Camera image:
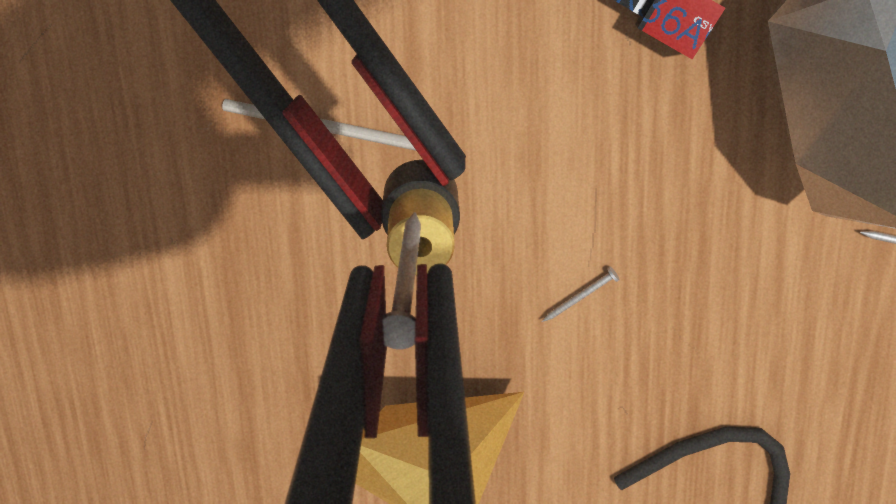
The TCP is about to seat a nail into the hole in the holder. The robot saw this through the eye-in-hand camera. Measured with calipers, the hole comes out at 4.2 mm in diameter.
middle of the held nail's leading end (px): [414, 213]
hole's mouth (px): [420, 247]
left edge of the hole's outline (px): [409, 246]
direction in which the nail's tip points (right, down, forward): [0.04, -0.54, 0.84]
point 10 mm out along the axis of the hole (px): [420, 273]
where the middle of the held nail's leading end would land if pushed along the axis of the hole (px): [414, 207]
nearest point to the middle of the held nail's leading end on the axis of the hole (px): [420, 253]
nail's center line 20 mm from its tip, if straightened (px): [413, 268]
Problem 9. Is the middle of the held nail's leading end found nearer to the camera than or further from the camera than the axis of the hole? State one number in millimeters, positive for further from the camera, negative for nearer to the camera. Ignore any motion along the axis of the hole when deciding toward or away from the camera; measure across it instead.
-7.9
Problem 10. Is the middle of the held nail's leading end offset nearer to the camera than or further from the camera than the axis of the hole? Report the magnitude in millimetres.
7.9 mm nearer
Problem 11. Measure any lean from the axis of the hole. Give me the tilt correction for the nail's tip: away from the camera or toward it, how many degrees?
Away from the camera, 5.2°
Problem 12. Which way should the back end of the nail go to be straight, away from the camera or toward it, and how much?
Toward the camera, 5.2 degrees.
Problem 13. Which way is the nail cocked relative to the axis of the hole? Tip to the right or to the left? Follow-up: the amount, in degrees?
3.5 degrees right
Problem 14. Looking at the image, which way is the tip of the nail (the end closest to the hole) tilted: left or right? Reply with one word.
right
